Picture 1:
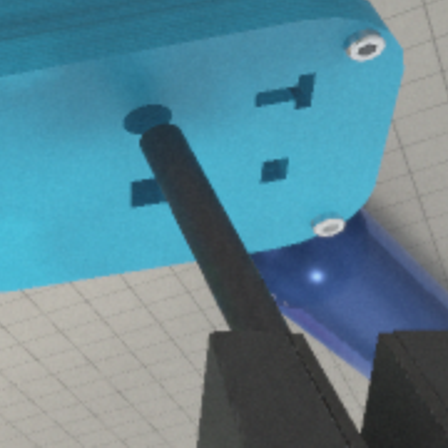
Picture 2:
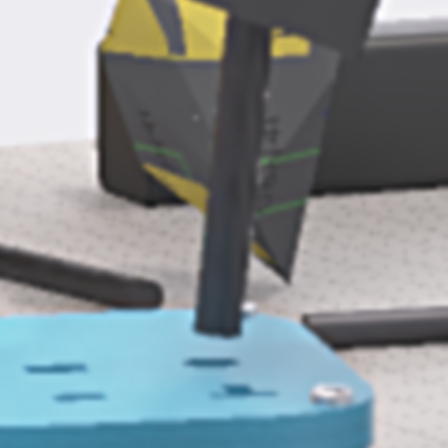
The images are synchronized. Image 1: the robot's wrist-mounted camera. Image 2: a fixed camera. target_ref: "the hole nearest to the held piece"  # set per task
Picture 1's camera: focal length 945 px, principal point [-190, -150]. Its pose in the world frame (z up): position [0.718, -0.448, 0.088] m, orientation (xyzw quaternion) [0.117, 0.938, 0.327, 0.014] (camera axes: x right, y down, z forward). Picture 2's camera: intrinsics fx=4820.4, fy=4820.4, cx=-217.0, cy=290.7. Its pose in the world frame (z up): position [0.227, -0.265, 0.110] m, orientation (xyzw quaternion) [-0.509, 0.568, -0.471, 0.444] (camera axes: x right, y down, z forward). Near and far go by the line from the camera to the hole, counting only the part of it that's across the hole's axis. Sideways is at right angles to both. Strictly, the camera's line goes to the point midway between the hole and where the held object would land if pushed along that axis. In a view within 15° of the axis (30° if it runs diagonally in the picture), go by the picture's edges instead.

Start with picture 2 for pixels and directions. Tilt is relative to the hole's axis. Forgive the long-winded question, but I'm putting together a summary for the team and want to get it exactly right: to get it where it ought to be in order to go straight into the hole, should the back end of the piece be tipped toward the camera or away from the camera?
Away

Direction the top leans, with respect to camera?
Toward the camera.

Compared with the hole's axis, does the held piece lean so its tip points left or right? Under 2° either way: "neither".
left

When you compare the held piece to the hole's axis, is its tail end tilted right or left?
right
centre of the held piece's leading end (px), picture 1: [160, 139]
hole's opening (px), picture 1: [147, 119]
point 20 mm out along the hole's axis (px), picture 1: [213, 287]
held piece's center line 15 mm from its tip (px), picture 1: [221, 255]
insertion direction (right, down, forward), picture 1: [-0.05, -0.62, 0.79]
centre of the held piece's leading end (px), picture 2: [217, 332]
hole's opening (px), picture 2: [211, 362]
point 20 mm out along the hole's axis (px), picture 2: [209, 165]
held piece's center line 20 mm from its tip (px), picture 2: [237, 137]
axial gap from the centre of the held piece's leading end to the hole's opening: 3.1 mm
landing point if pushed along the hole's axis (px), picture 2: [217, 363]
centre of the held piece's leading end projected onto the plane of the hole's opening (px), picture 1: [151, 116]
